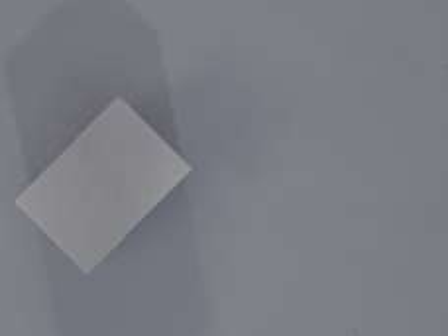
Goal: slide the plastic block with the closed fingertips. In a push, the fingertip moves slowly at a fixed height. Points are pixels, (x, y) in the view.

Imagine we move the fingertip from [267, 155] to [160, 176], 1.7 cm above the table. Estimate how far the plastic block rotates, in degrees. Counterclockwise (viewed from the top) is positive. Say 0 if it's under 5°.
0
